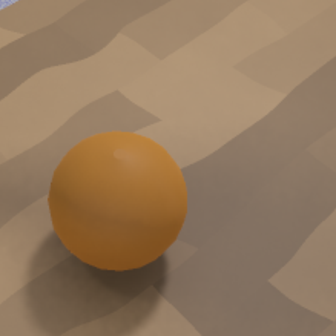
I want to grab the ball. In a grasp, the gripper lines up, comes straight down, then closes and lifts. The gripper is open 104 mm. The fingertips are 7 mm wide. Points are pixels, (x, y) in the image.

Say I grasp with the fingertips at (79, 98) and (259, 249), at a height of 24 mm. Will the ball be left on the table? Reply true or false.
true
